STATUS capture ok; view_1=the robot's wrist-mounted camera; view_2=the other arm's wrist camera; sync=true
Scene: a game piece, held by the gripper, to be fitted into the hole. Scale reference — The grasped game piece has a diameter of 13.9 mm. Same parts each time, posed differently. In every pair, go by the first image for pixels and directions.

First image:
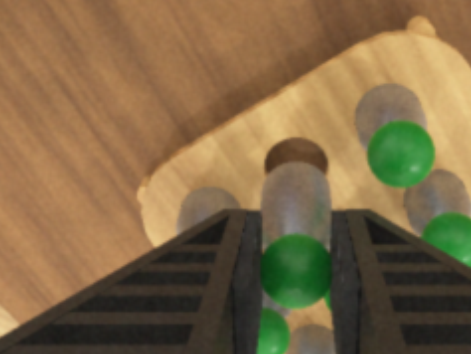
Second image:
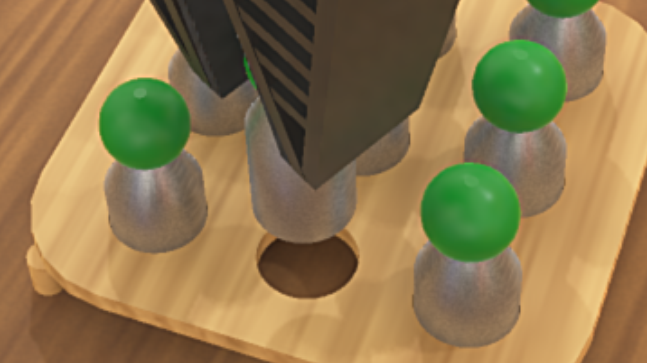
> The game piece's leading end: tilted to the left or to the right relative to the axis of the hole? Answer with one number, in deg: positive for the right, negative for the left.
0

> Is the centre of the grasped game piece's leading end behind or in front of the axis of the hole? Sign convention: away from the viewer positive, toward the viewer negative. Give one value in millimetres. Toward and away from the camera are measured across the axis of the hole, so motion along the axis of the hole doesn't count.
0.0

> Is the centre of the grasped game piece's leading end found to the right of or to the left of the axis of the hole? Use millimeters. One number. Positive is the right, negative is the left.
0.0

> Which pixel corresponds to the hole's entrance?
(296, 167)

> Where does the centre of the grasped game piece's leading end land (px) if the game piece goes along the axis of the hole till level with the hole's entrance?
(296, 167)

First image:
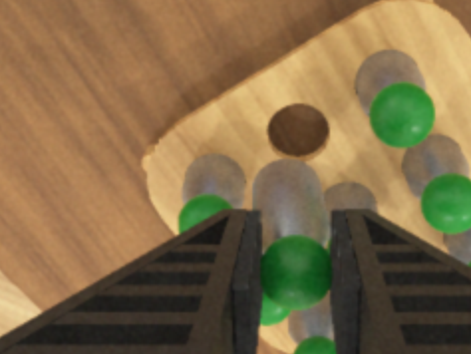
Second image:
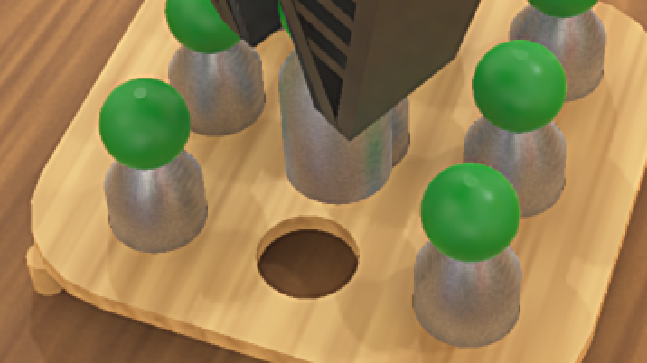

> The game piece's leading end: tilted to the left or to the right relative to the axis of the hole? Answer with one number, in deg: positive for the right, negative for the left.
-2

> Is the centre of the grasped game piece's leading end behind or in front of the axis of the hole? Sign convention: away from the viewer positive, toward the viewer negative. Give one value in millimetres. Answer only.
3.6

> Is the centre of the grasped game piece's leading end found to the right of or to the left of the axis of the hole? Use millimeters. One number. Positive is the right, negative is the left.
-3.0

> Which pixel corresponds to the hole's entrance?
(298, 133)

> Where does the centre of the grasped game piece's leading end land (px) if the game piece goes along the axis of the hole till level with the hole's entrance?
(285, 149)
